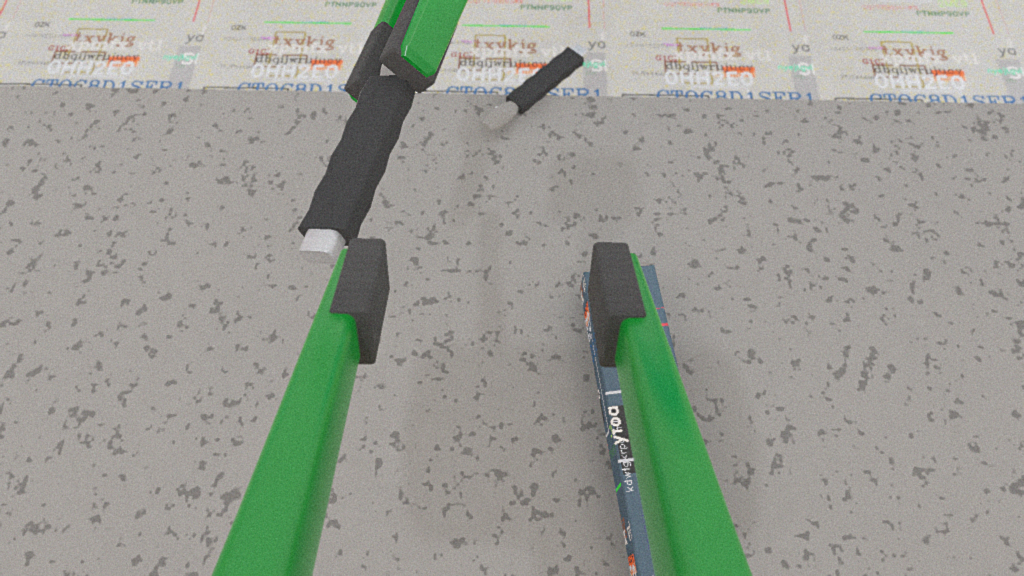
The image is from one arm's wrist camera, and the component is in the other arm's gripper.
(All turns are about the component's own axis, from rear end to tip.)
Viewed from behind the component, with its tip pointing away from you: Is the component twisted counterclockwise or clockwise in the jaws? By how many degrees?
Counterclockwise, 31°
